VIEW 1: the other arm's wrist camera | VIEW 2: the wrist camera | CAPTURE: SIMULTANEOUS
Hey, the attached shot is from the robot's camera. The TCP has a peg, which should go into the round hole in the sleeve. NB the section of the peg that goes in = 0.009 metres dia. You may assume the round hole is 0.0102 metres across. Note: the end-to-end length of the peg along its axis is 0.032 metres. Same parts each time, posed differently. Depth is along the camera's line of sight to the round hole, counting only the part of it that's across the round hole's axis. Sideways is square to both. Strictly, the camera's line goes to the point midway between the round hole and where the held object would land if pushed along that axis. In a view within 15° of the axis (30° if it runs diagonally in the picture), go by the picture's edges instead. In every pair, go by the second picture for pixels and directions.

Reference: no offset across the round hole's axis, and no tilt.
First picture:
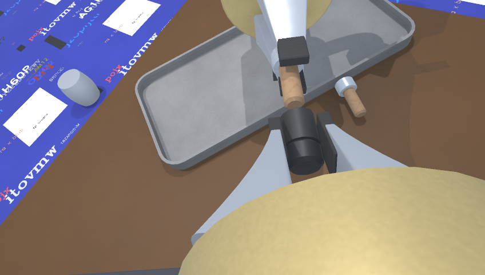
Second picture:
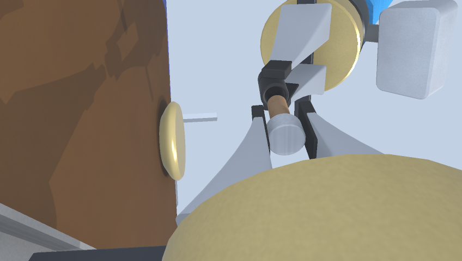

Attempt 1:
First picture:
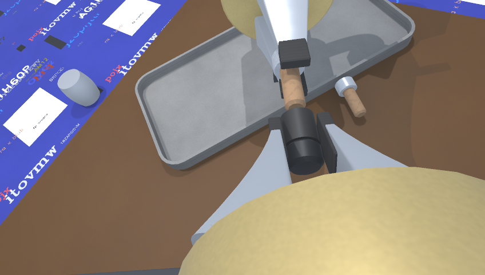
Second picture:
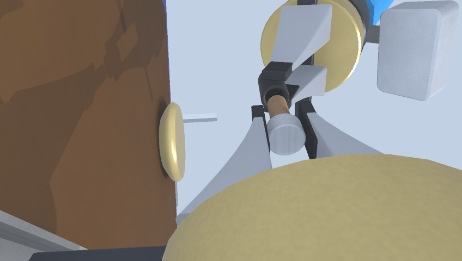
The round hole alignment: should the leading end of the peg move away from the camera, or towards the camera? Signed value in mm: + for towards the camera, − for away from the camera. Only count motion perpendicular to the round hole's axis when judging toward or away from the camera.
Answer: -0.3
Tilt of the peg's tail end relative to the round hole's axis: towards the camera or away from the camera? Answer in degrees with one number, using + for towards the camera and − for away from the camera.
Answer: 0
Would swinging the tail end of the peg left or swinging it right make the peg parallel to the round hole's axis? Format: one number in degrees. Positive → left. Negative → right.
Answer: 0
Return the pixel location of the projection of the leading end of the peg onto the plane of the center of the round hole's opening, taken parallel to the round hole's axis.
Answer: [275, 97]

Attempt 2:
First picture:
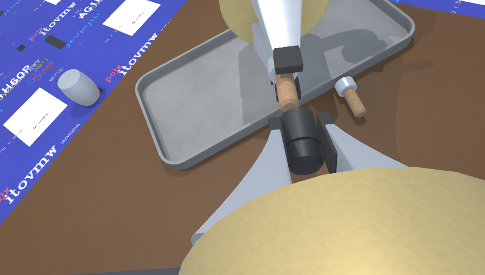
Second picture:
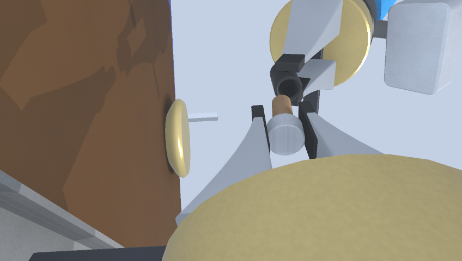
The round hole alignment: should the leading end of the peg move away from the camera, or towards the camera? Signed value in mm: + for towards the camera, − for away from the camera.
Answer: 0.3
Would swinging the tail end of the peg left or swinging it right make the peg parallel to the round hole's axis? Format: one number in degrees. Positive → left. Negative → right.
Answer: -5
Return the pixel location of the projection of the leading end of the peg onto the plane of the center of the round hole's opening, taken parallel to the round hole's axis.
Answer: [278, 93]

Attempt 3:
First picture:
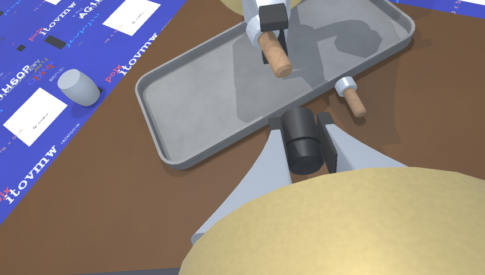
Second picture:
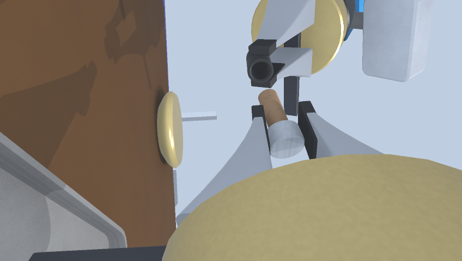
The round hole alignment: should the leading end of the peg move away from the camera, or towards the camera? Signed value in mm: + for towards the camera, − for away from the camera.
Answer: 2.1
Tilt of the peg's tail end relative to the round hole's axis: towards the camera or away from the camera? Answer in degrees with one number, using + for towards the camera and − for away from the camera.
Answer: -19
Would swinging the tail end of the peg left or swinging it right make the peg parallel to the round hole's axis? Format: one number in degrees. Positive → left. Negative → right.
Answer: 7
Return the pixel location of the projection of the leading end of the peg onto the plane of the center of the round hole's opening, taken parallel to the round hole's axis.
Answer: [262, 74]

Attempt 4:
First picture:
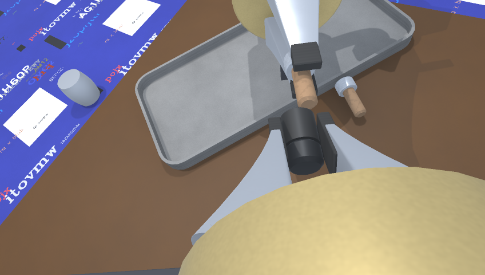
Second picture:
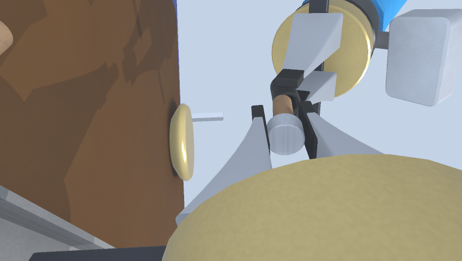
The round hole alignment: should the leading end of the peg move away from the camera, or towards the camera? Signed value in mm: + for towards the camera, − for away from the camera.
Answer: -7.0
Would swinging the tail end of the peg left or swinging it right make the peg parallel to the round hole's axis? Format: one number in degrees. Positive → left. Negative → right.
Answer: -4
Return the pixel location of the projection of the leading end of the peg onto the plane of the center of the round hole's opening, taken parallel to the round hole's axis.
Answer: [280, 94]

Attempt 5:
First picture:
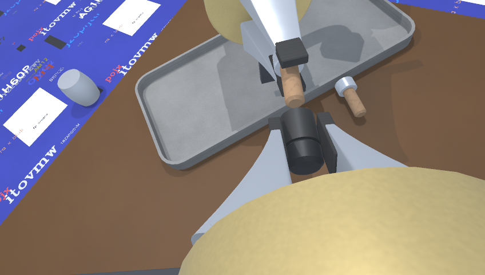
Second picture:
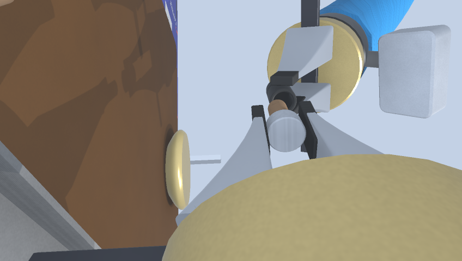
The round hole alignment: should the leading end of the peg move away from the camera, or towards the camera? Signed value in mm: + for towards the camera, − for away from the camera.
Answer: -2.5
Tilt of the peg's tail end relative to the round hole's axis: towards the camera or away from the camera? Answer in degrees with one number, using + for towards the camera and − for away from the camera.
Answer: 0
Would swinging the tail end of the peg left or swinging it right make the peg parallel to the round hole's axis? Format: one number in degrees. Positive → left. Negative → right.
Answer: 0
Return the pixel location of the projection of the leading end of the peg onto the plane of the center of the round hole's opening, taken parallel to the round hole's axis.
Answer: [274, 100]
